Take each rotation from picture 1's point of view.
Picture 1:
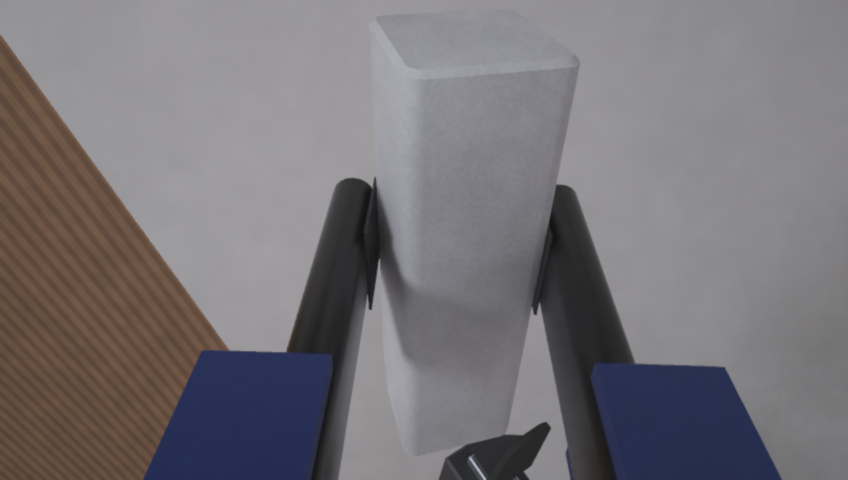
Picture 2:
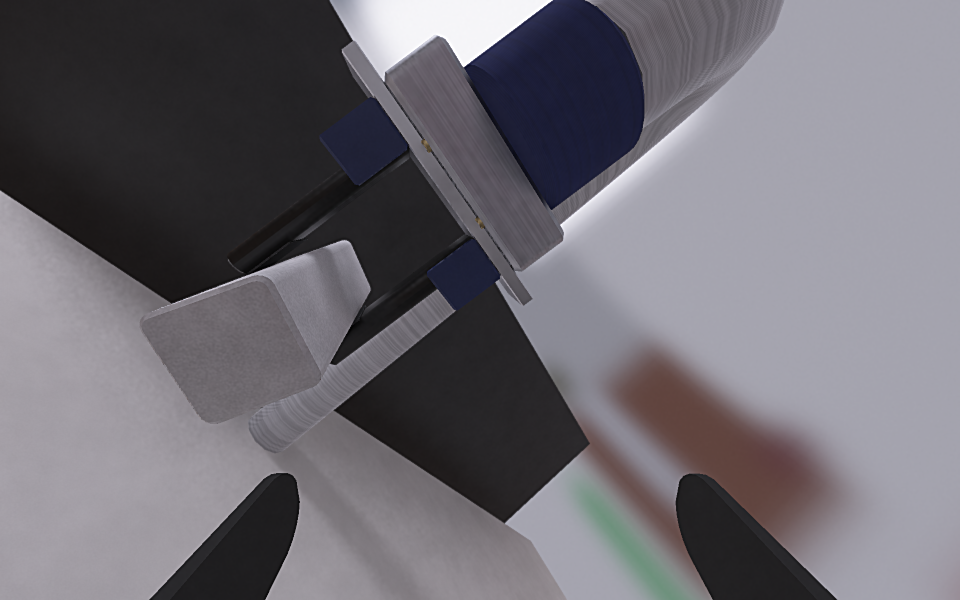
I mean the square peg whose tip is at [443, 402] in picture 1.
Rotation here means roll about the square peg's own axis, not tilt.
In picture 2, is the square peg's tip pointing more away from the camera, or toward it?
toward

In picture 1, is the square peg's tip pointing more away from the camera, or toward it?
away

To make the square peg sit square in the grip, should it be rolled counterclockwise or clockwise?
clockwise
